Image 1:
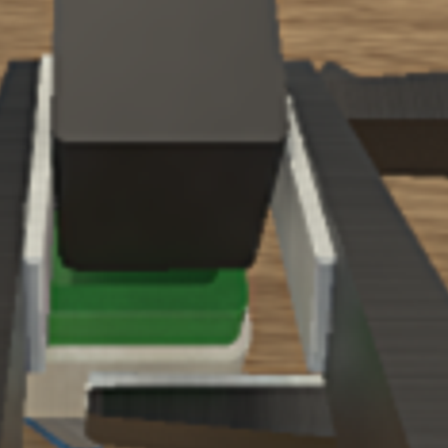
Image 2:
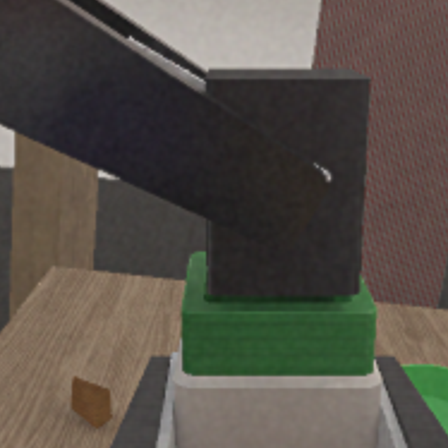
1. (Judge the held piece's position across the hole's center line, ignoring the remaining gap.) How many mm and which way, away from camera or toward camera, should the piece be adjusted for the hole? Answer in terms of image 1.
1.0 mm toward the camera.

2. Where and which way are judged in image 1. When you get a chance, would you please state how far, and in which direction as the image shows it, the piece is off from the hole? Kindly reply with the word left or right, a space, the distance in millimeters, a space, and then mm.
right 4.9 mm

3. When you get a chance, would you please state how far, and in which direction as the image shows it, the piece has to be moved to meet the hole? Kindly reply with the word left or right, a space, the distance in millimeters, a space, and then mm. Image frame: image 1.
left 4.9 mm
